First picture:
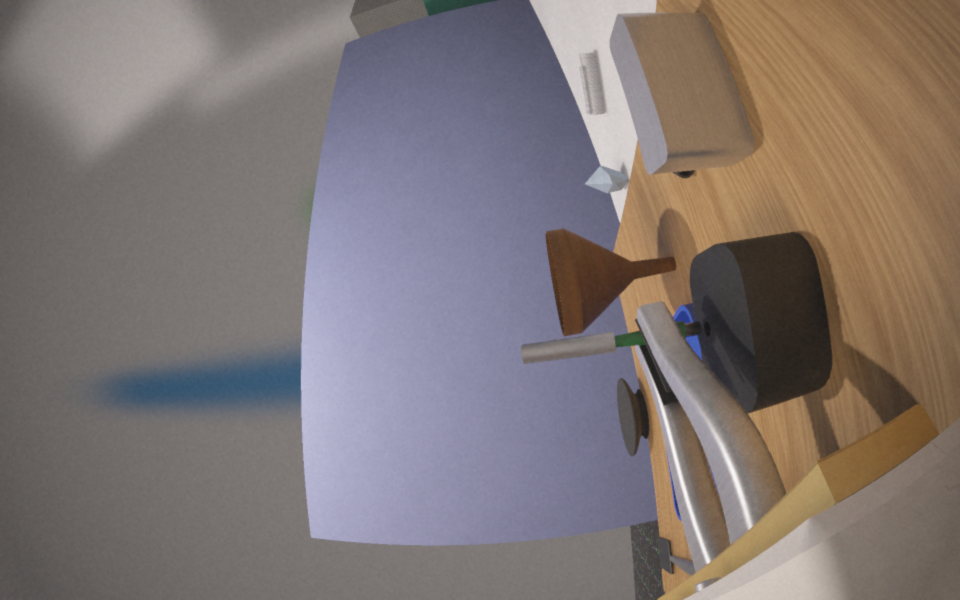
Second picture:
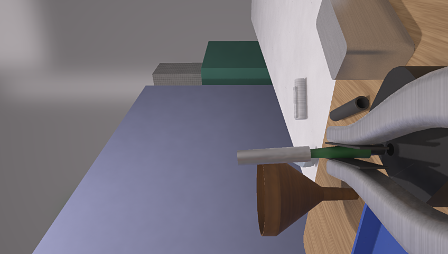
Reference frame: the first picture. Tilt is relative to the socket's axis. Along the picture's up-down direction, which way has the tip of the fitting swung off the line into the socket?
Downward
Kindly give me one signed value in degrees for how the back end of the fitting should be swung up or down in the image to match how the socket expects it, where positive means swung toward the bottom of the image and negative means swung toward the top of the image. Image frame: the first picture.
+2°
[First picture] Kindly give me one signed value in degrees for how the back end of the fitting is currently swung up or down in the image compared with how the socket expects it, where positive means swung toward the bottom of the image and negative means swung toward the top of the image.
-2°
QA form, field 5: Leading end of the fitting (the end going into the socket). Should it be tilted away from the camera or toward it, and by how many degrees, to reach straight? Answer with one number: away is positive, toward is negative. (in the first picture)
8°
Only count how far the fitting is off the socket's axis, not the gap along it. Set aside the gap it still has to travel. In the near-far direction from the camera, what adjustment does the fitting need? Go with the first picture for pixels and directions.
Move it nearer the camera.
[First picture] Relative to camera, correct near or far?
Near
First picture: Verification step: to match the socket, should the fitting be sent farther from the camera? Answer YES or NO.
NO
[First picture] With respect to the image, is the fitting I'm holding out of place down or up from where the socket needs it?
up
